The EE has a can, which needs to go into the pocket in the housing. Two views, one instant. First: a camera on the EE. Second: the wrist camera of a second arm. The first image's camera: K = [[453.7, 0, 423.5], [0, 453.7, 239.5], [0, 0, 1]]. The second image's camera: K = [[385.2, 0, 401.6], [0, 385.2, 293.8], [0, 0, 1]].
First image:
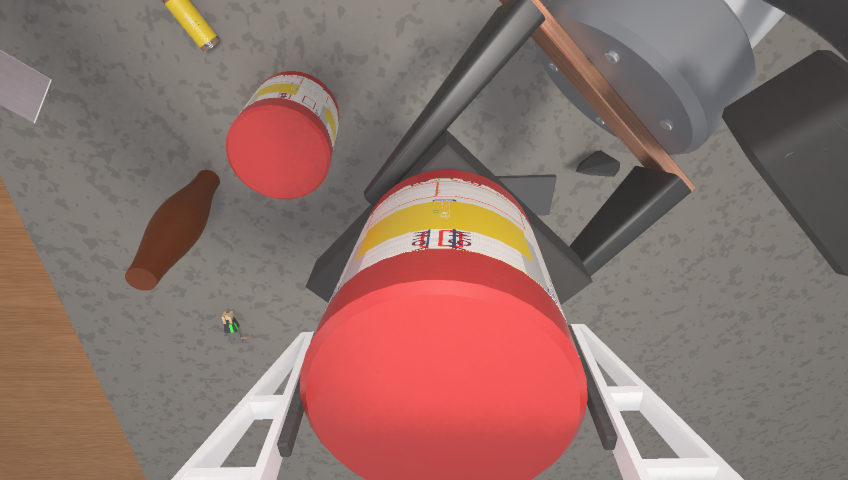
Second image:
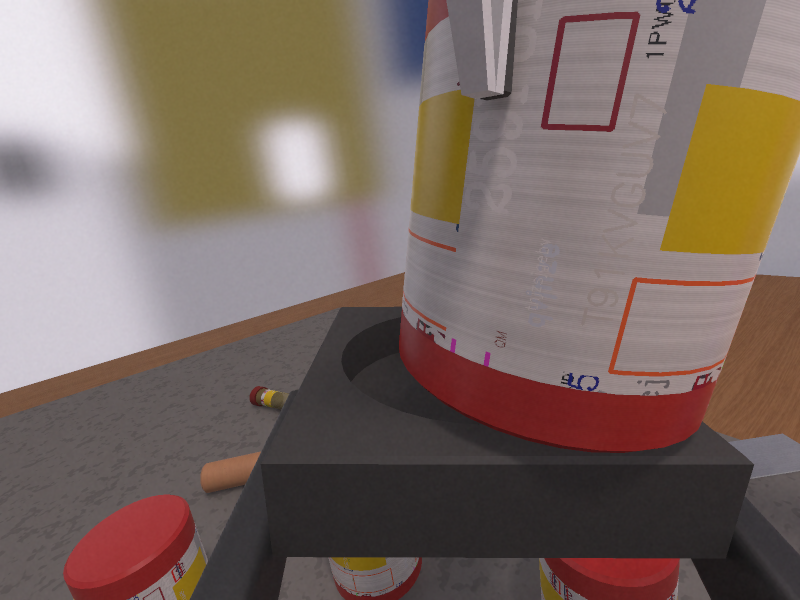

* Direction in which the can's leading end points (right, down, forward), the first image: [0.07, -0.42, 0.90]
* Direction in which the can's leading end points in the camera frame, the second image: [-0.08, 0.95, 0.29]
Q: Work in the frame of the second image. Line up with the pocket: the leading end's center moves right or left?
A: Left
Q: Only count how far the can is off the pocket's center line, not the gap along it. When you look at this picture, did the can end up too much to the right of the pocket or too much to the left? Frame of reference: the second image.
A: right
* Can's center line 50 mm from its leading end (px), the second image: (579, 135)
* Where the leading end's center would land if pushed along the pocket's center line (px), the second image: (532, 376)
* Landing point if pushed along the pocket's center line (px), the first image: (446, 246)
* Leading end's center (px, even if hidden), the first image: (447, 250)
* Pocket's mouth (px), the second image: (462, 351)
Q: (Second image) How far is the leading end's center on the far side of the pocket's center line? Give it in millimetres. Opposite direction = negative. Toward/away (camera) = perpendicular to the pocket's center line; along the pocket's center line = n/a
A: -9.9
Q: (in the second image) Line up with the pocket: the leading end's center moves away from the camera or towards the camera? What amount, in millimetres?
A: Away, 9.9 mm
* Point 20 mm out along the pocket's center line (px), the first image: (450, 321)
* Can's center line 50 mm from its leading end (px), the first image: (443, 330)
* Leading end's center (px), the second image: (533, 364)
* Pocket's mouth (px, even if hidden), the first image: (448, 289)
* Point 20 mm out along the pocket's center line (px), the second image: (465, 280)
